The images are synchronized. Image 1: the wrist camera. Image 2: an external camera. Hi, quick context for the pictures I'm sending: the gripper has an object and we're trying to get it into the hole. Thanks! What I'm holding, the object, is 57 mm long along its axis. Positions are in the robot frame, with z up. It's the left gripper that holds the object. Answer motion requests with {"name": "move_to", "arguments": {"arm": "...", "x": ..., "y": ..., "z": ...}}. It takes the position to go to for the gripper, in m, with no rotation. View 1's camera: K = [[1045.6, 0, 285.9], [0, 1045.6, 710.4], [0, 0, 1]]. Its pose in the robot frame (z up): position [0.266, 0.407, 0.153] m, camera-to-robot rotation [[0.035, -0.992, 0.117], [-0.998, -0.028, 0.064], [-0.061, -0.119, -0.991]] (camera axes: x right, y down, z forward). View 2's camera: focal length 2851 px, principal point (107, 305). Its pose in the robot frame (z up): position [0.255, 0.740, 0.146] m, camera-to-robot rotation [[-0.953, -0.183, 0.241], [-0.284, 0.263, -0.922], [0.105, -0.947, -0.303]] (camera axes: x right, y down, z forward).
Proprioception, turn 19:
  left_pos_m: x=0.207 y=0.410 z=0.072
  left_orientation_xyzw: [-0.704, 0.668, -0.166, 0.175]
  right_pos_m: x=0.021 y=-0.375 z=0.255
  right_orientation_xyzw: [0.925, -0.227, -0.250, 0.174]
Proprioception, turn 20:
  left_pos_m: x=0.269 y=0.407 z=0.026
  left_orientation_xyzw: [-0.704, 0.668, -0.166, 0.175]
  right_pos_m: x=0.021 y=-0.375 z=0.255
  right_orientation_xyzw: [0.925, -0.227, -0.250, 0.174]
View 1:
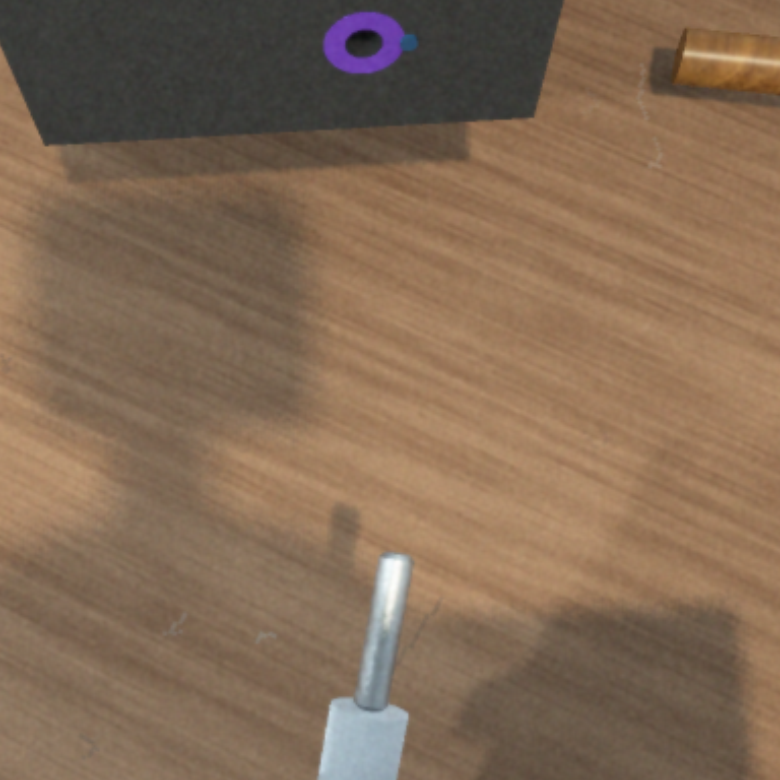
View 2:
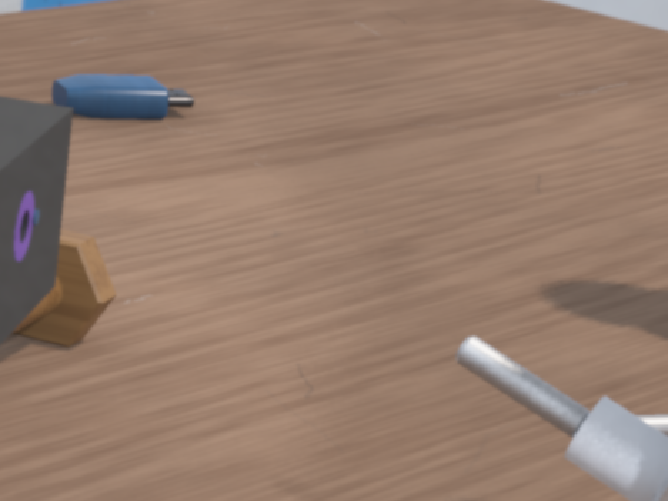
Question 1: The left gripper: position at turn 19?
x=0.207 y=0.410 z=0.072
